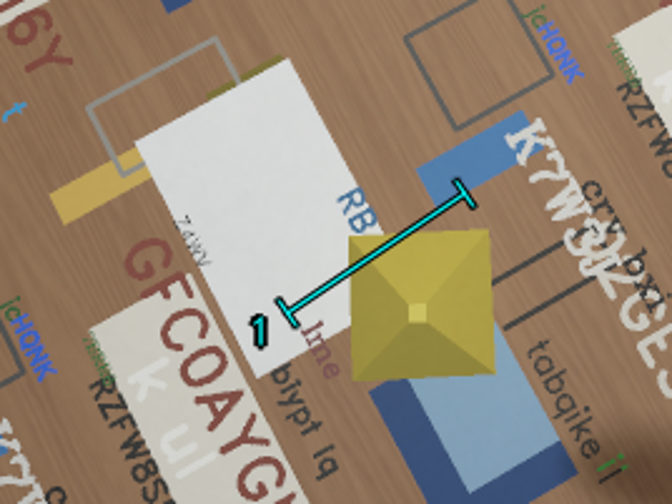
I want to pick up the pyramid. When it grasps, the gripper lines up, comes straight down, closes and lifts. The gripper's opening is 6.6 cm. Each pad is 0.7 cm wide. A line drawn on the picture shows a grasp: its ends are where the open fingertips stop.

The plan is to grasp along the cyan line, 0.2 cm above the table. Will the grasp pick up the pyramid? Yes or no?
No
